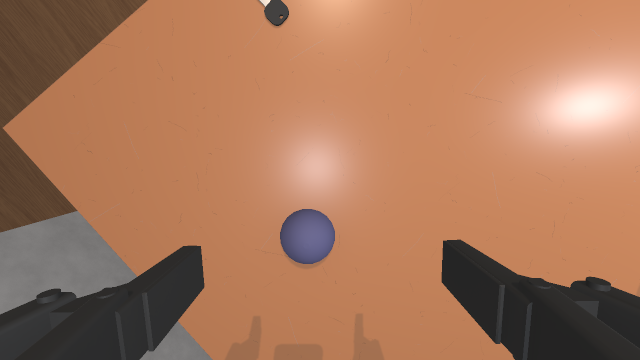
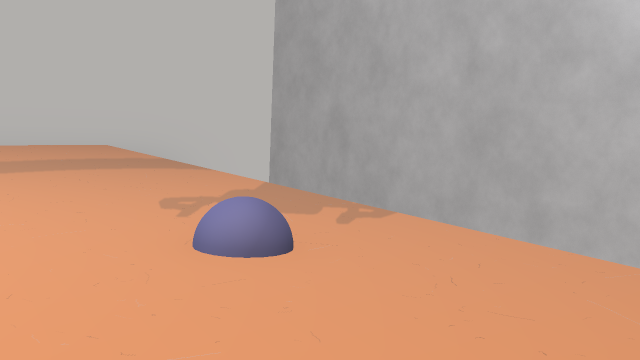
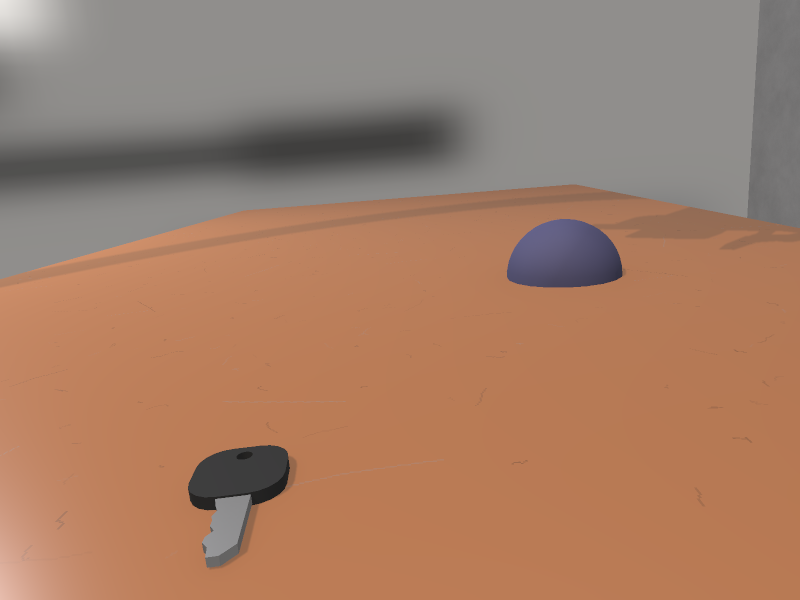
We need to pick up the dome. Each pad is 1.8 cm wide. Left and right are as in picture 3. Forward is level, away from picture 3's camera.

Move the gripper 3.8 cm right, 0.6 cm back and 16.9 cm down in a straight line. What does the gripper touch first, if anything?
Nothing
